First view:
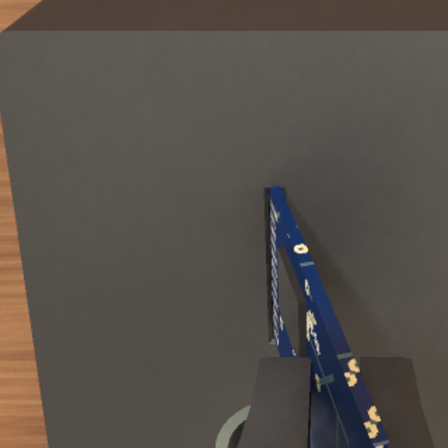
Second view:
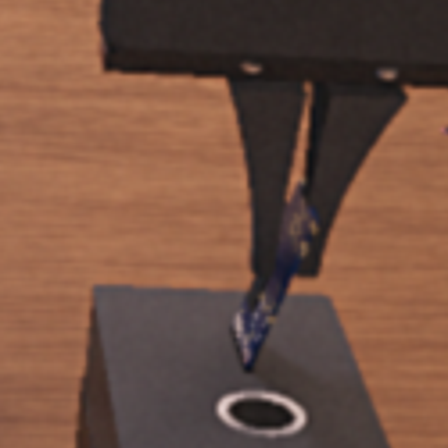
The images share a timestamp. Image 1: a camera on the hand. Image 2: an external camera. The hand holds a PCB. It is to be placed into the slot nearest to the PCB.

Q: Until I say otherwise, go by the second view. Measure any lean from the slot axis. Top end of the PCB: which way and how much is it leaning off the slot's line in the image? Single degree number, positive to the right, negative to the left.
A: 16°

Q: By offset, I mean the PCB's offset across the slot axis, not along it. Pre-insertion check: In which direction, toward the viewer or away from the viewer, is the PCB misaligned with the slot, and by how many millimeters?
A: Away from the viewer, 1.4 mm

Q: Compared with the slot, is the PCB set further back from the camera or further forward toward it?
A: Further back

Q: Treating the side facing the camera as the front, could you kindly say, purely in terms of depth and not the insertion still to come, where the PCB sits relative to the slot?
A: Behind it
